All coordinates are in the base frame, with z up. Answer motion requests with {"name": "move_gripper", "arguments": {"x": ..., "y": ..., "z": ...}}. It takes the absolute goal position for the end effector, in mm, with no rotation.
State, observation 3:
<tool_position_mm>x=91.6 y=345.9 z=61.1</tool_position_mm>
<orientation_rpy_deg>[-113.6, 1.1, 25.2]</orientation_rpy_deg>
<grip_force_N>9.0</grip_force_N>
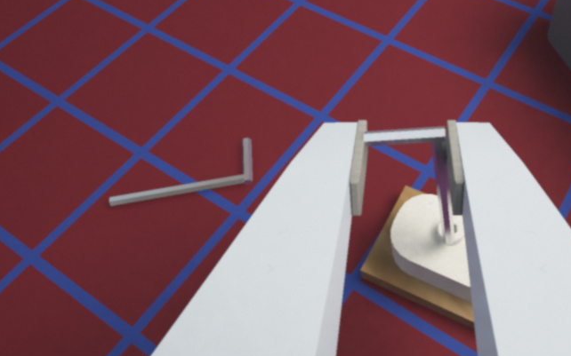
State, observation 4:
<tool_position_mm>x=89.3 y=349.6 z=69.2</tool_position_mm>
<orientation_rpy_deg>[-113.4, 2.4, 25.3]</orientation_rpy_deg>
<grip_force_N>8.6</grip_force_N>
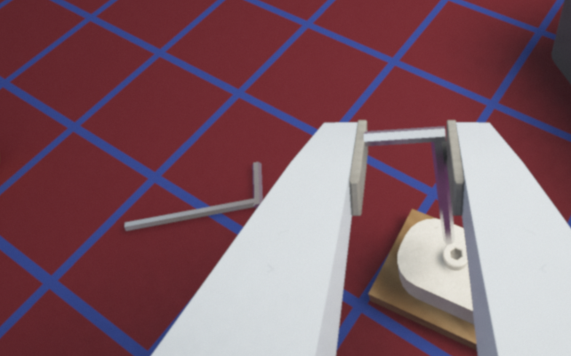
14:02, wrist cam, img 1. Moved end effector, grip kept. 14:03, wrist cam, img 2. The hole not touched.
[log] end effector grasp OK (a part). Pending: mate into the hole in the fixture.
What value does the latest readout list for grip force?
8.6 N

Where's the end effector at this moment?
x=89.3 y=349.6 z=69.2

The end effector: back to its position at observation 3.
{"name": "move_gripper", "arguments": {"x": 91.6, "y": 345.9, "z": 61.1}}
